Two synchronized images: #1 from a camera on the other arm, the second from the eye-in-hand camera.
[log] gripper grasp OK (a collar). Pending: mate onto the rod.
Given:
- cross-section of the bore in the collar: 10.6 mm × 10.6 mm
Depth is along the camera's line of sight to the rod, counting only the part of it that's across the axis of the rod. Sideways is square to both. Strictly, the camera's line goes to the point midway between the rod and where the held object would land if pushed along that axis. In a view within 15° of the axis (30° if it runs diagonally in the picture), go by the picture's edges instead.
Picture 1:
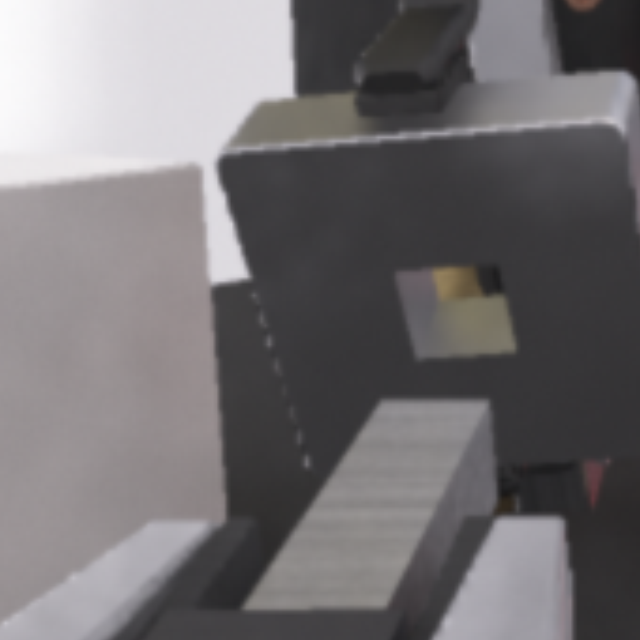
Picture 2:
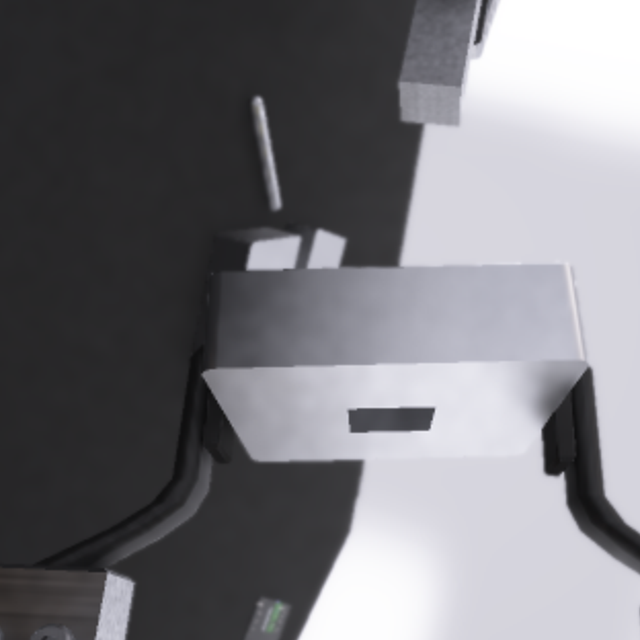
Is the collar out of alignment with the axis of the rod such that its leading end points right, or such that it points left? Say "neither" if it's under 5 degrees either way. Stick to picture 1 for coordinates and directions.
right

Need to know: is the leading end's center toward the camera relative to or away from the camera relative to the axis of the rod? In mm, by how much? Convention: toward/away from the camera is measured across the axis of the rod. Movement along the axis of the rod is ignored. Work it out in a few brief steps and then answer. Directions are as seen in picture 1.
Picture 1: leading end at [456, 312], rod at [439, 450]
Picture 2: leading end at [387, 336], rod at [430, 104]
Let g be the gap along the axis, d the offset away from picture 1's camera, and s the offset to the right in picture 1
s ≈ -5.0 mm
In picture 1 it looks 13.1 mm out along the axis: 0.48 g - 0.88 d - 0.04 s = 13.1
In picture 2 it looks 30.3 mm out along the axis: 0.78 g + 0.4 d - 0.48 s = 30.3
Solving: g = 33.8 mm, d = 3.8 mm
Answer: away, 3.8 mm

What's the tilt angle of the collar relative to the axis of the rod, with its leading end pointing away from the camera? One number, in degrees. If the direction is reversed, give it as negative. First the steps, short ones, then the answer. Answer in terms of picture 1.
Leading end at [456, 312]
10 mm back along its center line: [474, 262]
If it were straight, that would be at [476, 280]
The difference has a component of 15.8 px toward the camera
At about 8.62 px/mm, that's 15.8 / 8.62 = 1.8 mm
Its rear end leans asin(1.8 / 10) = 10° that way, so its leading end points away from the camera
Answer: 10

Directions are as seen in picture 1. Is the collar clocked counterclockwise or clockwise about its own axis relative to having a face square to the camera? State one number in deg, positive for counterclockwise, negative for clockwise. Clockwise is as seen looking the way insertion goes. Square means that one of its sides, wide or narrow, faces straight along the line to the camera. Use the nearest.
-28

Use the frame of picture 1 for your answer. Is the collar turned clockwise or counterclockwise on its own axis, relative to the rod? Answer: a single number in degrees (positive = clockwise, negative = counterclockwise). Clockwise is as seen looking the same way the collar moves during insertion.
4
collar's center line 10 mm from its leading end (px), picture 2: [390, 409]
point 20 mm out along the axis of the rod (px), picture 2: [406, 224]
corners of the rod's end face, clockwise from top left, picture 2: [399, 81], [461, 87], [459, 127], [401, 121]
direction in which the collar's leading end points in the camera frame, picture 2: [-0.02, -0.90, 0.43]
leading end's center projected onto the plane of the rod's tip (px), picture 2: [427, 131]
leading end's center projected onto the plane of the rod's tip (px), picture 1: [363, 456]

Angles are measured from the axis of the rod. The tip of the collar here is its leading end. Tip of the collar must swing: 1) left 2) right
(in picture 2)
2

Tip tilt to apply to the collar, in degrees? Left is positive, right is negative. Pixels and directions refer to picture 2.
-12°
